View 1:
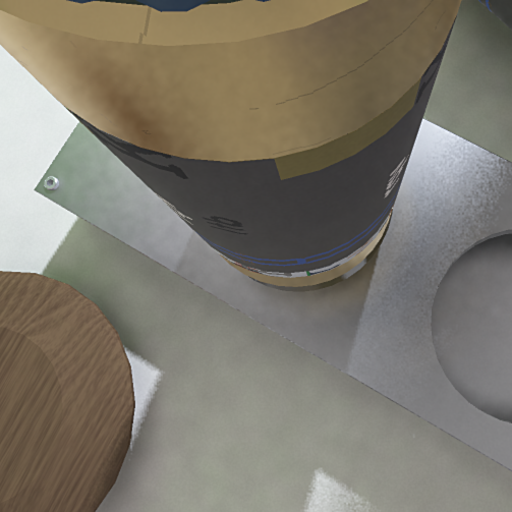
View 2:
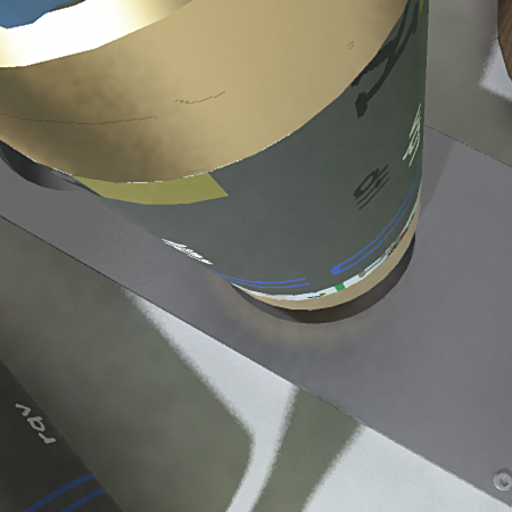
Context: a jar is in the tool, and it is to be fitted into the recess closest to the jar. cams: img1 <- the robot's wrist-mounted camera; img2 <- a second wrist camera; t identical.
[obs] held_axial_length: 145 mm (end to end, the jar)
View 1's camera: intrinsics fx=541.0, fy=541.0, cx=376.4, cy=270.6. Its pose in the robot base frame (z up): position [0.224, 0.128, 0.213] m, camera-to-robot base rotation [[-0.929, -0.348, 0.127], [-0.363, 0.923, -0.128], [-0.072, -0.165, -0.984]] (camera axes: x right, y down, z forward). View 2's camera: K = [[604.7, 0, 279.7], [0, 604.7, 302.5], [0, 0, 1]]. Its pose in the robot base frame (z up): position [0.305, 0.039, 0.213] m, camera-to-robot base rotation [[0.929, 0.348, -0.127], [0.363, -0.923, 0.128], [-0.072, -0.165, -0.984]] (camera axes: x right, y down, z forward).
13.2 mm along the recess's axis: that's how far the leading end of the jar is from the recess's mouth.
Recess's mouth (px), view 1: (301, 200)
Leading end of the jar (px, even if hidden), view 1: (296, 191)
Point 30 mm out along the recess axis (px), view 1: (280, 170)
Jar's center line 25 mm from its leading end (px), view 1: (289, 163)
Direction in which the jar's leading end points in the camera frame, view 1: [-0.07, 0.18, 0.98]
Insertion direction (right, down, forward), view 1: [0.07, 0.17, 0.98]
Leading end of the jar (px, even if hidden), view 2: (308, 202)
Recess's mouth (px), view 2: (312, 220)
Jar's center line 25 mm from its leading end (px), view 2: (291, 171)
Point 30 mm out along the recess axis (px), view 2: (310, 185)
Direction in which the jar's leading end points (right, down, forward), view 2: [0.21, 0.15, 0.97]
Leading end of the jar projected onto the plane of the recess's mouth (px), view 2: (309, 216)
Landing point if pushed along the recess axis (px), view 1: (304, 203)
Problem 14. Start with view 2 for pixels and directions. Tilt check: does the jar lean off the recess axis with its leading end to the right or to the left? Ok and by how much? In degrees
Right, 8°
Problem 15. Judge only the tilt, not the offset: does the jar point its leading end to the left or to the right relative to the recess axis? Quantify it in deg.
Right, 8°
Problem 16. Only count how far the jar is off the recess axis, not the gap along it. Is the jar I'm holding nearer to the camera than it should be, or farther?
It's farther than it should be.
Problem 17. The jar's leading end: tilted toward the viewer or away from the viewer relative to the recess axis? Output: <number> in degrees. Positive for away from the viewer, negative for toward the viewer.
0
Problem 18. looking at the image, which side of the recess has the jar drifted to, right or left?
left
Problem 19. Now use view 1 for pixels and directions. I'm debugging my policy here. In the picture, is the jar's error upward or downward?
Downward
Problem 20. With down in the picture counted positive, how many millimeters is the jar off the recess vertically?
1.3 mm
